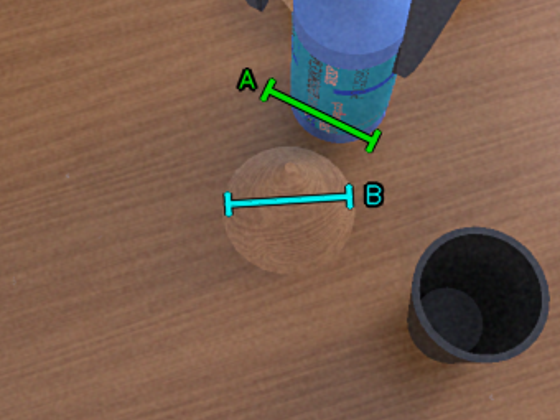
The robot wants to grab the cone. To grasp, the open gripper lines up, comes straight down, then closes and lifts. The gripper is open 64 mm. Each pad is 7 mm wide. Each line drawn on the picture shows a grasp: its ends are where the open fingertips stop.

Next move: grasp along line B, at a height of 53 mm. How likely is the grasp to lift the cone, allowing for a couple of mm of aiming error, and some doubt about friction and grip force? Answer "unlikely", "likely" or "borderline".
unlikely
